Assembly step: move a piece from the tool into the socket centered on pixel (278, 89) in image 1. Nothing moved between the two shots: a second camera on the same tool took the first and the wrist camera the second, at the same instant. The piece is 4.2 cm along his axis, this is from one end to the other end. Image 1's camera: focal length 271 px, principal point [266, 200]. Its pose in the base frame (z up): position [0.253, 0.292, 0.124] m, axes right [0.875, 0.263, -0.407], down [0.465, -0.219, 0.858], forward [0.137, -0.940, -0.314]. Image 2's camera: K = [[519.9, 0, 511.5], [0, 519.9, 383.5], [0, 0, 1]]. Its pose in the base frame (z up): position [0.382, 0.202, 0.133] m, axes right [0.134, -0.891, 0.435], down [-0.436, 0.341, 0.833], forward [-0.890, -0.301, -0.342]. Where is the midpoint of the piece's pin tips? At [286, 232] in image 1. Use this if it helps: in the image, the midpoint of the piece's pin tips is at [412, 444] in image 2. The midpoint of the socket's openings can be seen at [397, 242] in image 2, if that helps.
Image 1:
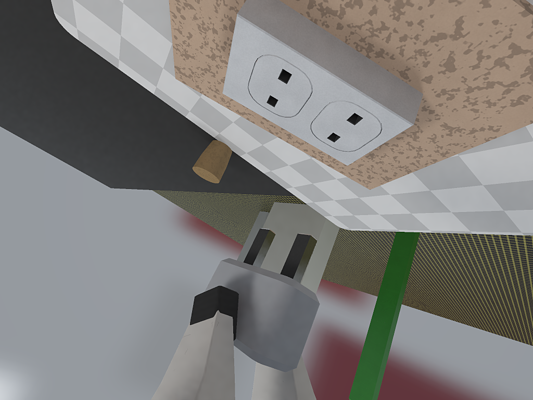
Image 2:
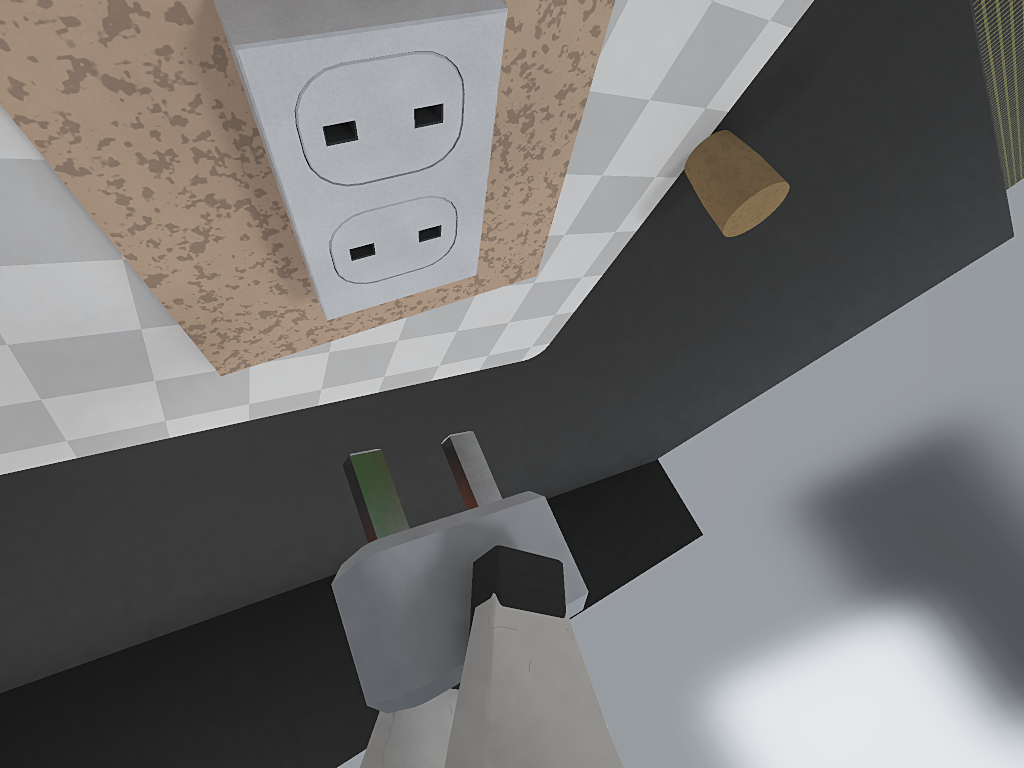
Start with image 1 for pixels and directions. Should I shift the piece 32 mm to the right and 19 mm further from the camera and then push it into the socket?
Not yet. That move goes the wrong way. Roll the piece 27° anticlockwise, as seen from its rear end. Move the piece 32 mm to the left and 19 mm further from the camera. Then guide it straight in.
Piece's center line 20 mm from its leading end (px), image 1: [264, 281]
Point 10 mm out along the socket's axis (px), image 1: [270, 103]
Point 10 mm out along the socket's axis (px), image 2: [408, 266]
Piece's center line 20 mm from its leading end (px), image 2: [448, 539]
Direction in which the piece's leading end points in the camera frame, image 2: [-0.40, -0.85, 0.33]
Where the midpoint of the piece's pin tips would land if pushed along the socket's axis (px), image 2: [303, 186]
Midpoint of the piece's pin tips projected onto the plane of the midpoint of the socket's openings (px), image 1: [346, 93]
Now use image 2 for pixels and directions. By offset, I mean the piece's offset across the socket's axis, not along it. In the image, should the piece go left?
No
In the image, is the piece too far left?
Yes
